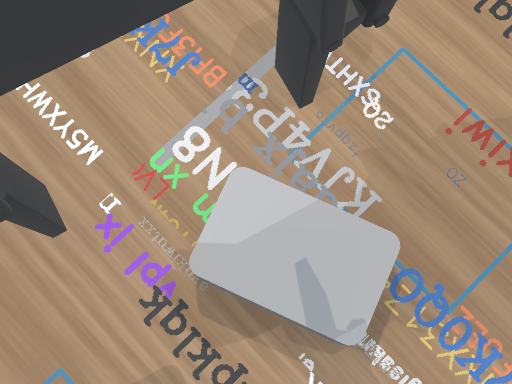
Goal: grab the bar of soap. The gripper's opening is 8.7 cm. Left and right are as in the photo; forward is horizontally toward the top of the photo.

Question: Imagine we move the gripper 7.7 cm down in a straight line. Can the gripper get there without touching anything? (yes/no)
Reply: yes
